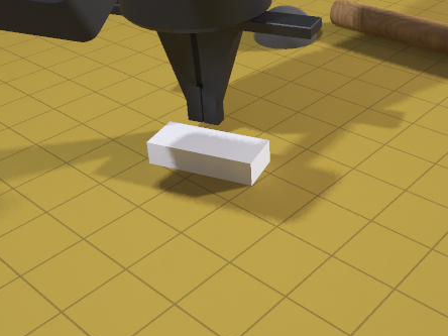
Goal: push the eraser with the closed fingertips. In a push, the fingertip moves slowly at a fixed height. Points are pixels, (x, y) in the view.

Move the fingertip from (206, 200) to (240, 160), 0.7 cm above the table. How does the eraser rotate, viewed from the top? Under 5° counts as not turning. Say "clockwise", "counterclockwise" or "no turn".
counterclockwise
